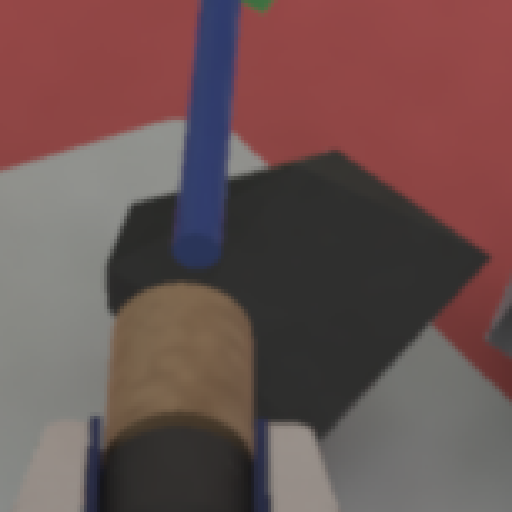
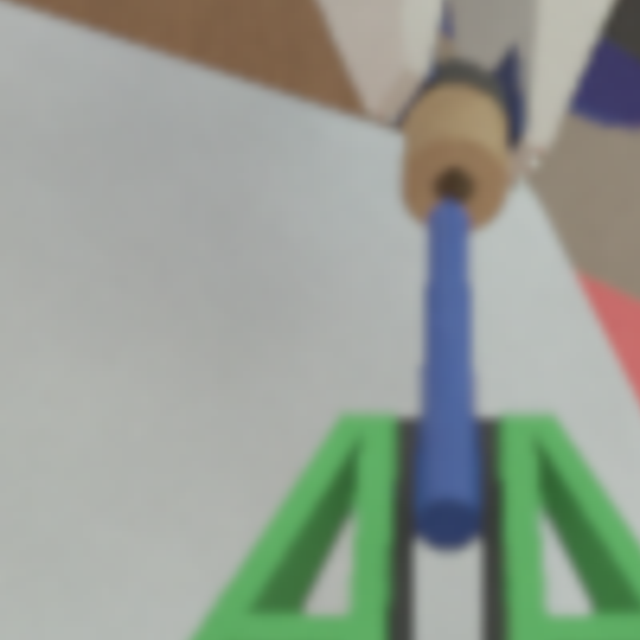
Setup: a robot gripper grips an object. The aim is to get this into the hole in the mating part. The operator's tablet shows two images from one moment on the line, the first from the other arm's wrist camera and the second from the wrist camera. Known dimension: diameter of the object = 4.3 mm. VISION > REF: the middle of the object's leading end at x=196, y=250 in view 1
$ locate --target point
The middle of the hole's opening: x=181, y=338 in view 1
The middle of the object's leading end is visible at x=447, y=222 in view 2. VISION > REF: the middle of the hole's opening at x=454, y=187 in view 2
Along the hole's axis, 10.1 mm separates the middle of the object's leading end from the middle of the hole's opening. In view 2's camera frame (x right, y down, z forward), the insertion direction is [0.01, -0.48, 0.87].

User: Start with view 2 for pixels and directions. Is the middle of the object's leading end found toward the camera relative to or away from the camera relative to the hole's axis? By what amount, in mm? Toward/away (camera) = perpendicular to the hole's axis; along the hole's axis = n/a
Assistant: 1 mm toward

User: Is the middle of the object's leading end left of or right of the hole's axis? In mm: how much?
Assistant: 1 mm left

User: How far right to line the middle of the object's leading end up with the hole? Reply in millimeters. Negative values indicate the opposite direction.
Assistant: 1

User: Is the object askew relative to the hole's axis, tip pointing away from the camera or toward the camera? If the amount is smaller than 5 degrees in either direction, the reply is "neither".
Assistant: away

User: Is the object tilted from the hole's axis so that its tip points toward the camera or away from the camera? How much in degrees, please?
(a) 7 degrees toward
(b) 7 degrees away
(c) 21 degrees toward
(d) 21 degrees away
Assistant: b

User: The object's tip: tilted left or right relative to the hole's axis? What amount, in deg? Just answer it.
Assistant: 0 degrees

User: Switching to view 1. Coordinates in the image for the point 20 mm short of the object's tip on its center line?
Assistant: x=211, y=95

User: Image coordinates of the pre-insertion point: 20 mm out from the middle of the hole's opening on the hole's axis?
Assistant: x=186, y=183

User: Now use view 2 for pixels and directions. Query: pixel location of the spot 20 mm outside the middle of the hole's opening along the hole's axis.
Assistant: x=453, y=281

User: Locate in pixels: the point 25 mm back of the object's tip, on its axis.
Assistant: x=447, y=329

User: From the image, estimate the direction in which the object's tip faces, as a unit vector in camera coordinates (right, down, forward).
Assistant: [0.00, -0.38, 0.93]

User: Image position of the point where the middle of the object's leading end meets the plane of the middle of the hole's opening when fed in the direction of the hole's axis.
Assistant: x=448, y=178

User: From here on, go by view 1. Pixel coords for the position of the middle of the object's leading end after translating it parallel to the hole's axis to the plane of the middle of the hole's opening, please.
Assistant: x=194, y=333

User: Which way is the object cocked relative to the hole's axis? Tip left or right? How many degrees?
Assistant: 3 degrees left

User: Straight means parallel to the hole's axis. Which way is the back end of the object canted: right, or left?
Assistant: It's canted right.
